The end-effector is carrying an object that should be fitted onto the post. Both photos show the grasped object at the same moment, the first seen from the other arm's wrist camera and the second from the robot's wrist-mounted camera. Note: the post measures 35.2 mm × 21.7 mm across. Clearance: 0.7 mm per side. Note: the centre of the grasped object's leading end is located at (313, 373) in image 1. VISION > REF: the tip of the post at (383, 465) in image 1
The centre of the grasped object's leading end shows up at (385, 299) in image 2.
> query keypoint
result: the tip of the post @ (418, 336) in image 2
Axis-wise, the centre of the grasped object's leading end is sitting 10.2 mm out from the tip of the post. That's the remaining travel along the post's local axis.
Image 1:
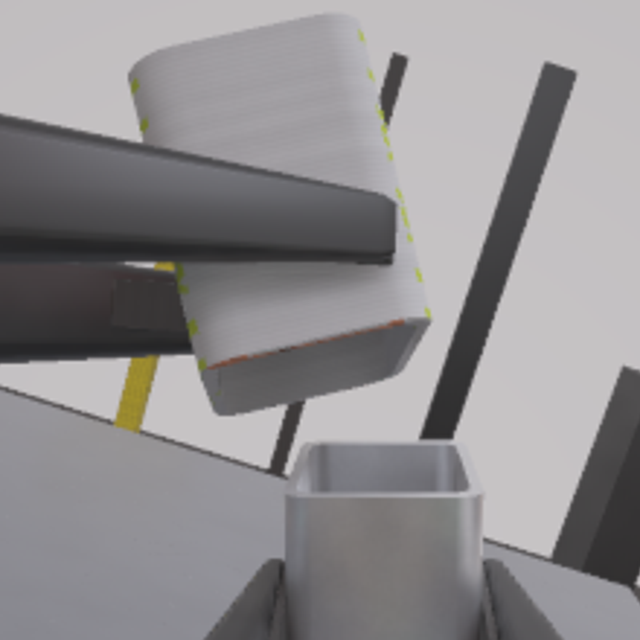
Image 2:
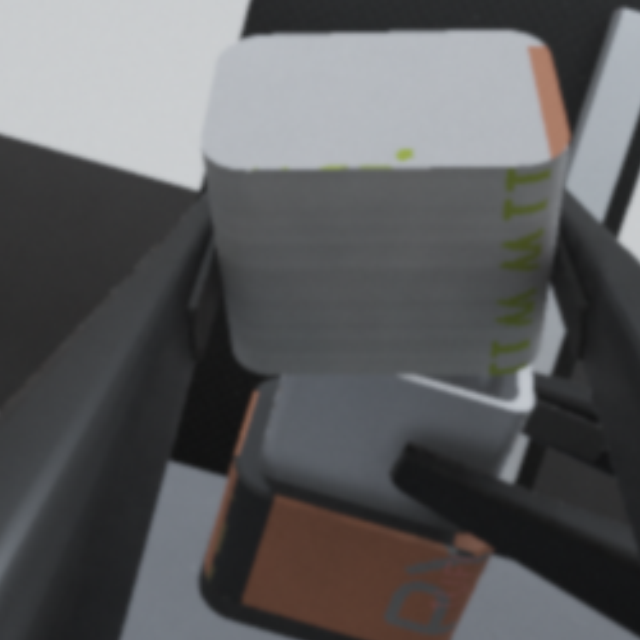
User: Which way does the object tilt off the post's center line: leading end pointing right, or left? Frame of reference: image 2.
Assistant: right

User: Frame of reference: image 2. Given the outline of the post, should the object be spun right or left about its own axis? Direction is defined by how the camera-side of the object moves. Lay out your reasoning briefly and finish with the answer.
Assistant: Across its leading end, its midline runs from (238, 300) to (533, 298)
Matched to the post, that would run from (241, 287) to (534, 312)
So it's rolled about 7° right
So: left

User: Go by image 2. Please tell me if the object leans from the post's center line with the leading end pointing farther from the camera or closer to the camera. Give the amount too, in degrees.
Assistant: farther, 16°

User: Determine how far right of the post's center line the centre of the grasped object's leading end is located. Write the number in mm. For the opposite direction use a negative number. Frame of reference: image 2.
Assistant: -6.2

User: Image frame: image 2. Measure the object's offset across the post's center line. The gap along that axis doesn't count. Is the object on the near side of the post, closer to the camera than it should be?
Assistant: Yes

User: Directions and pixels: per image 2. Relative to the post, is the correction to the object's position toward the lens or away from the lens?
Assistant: Away from the lens

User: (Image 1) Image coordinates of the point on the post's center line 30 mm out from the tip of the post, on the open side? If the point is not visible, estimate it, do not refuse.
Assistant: (383, 204)

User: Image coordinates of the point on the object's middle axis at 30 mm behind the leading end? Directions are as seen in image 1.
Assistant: (256, 138)

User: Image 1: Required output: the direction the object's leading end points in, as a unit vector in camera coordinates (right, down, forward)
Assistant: [0.23, 0.97, 0.00]

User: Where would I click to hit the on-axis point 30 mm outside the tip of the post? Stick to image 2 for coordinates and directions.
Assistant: (483, 162)

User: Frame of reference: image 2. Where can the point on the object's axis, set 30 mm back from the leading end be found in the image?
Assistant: (382, 122)

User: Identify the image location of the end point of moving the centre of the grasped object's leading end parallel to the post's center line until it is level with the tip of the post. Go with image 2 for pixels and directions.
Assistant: (365, 356)

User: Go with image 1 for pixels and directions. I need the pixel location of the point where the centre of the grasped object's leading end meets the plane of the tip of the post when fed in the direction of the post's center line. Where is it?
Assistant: (314, 454)
